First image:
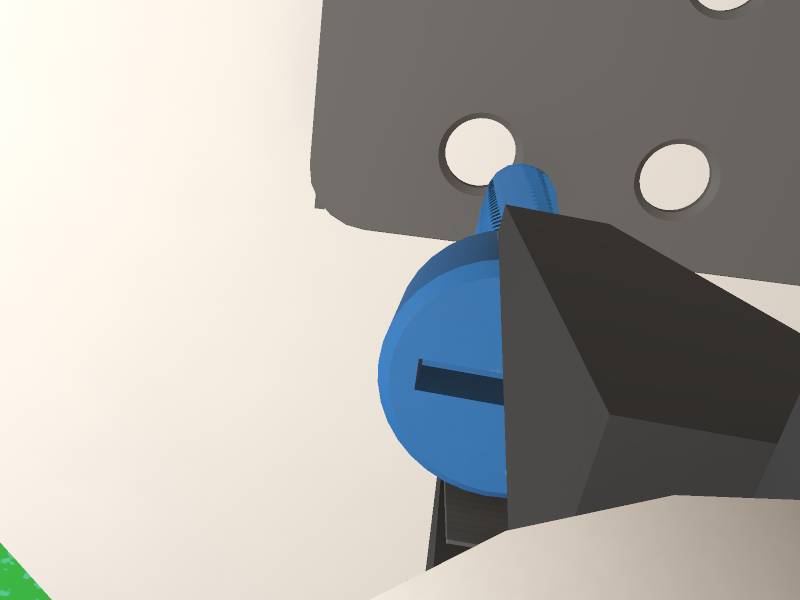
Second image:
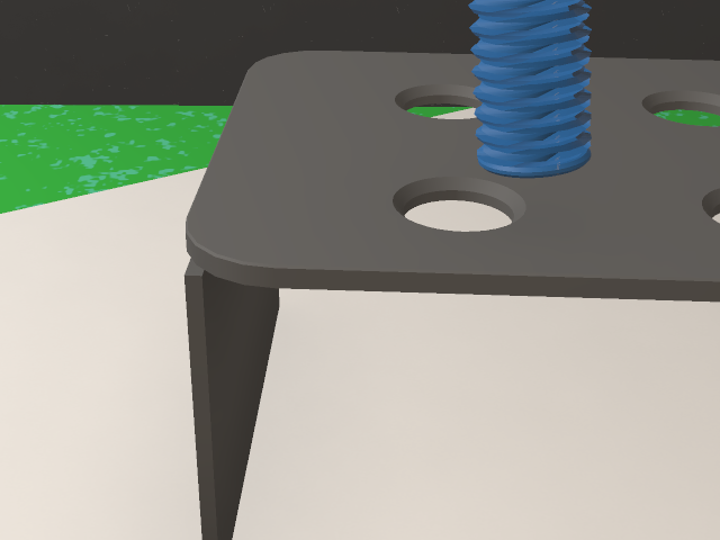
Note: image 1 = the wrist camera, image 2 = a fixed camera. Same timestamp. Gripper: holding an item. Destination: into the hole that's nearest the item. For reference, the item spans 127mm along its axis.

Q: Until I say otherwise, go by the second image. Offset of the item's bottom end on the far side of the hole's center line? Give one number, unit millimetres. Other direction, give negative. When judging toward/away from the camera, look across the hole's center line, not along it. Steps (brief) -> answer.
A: The second image: leading end at (534, 160), hole at (459, 202)
The first image: leading end at (520, 197), hole at (480, 155)
Let g be the gap along the axis, d the offset away from the second image's camera, and s the offset to the right in the second image
s ≈ 12.6 mm
In the second image it looks 7.9 mm out along the axis: 0.91 g + 0.41 d - 0.01 s = 7.9
In the first image it looks 13.4 mm out along the axis: 0.26 g - 0.89 d + 0.38 s = 13.4
Solving: g = 11.6 mm, d = -6.3 mm
Answer: -6.3

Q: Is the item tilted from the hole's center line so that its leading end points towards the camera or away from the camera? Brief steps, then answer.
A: If it were straight, the item would be seen about 68° from end-on
It's seen about 72° from end-on
Its rear end leans 72 - 68 = 4° away from the camera, so its leading end points towards the camera
Answer: towards

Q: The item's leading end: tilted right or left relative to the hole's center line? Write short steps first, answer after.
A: Leading end at (534, 160)
20 mm back along its center line: (530, 45)
If it were straight, that would be at (545, 47)
The difference has a component of 14.3 px left
At about 6.16 px/mm, that's 14.3 / 6.16 = 2.3 mm
Its rear end leans asin(2.3 / 20) = 7° that way, so its leading end points right
Answer: right
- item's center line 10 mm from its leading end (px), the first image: (519, 206)
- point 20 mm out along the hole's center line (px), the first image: (483, 174)
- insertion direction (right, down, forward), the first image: [0.05, -0.41, 0.91]
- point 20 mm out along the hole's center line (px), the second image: (465, 98)
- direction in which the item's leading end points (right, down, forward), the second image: [0.09, 0.91, 0.40]
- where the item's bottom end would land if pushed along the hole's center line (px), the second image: (528, 222)
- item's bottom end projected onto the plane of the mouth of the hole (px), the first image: (517, 185)

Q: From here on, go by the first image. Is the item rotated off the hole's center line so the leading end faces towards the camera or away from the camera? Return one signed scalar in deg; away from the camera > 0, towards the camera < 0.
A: 6
